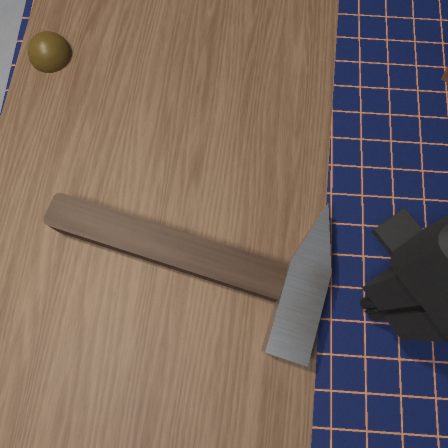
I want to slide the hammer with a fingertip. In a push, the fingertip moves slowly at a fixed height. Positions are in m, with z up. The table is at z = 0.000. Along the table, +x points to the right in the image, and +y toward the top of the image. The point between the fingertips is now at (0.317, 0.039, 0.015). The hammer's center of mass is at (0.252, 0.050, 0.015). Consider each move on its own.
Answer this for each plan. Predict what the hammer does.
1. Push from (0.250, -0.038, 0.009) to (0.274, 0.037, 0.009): It slides, and turns counterclockwise by about 25° (seen from above).
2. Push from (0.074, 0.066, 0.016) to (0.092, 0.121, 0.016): It slides, and turns clockwise by about 10° (seen from above).
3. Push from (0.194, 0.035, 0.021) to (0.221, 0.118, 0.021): It slides, and turns clockwise by about 50° (seen from above).
